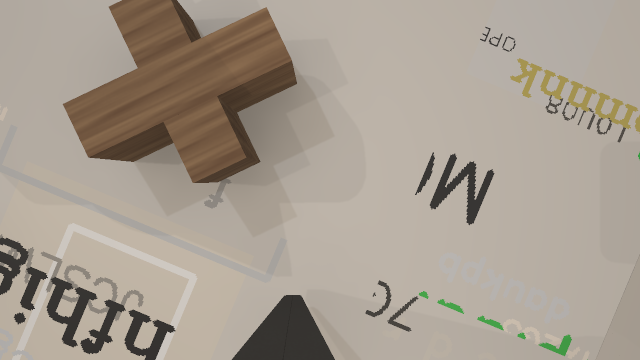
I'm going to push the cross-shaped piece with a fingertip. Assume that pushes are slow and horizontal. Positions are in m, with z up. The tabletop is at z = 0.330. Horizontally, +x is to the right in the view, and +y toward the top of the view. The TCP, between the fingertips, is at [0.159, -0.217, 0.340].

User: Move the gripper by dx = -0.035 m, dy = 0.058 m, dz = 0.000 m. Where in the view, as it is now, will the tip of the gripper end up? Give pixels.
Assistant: [199, 145]

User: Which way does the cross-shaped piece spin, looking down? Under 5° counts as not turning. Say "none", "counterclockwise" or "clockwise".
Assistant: clockwise
